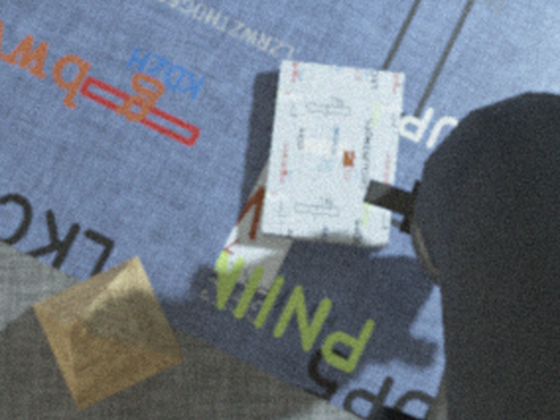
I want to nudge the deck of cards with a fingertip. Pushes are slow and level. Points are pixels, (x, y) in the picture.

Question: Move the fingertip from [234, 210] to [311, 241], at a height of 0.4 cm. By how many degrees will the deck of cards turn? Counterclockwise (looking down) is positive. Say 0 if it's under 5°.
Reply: 34
